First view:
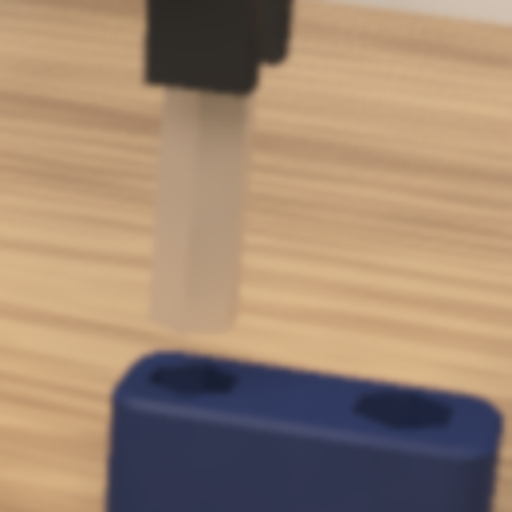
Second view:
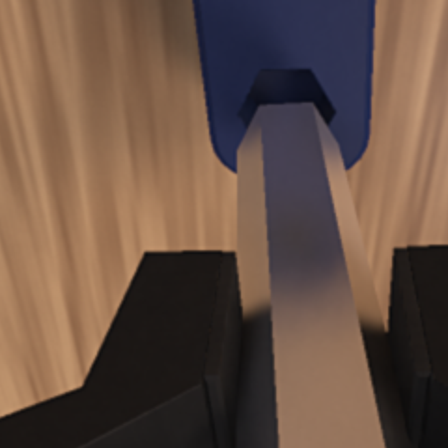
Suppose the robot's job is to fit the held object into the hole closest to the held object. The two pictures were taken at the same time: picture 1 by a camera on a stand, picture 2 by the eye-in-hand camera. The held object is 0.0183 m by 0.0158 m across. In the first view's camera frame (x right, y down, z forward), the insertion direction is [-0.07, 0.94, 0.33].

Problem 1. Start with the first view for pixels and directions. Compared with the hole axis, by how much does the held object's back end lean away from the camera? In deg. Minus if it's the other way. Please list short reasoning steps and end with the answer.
If it were straight, the held object would be seen about 70° from end-on
It's seen about 67° from end-on
Its back end leans 70 - 67 = 3° toward the camera, so its tip points away from the camera
Answer: -3
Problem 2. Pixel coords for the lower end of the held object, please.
(193, 318)
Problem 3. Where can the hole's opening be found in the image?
(194, 378)
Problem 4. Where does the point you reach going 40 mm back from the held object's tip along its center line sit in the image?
(208, 121)
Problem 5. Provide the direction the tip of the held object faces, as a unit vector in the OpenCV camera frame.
[-0.07, 0.92, 0.38]
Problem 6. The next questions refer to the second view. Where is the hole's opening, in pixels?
(286, 113)
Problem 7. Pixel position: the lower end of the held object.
(288, 147)
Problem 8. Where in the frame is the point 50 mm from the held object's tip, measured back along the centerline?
(309, 320)
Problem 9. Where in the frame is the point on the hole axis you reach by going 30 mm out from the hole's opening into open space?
(286, 190)
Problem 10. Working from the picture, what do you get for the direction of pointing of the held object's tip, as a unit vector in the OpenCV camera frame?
[-0.07, -0.66, 0.75]
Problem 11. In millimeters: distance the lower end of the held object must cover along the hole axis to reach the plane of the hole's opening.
12.4 mm
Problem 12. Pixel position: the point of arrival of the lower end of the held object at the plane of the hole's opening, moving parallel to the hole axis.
(287, 118)
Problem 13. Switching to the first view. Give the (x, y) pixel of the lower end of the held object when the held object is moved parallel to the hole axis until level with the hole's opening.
(188, 378)
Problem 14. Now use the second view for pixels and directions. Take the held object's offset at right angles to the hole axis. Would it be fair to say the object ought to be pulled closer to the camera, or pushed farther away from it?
pulled
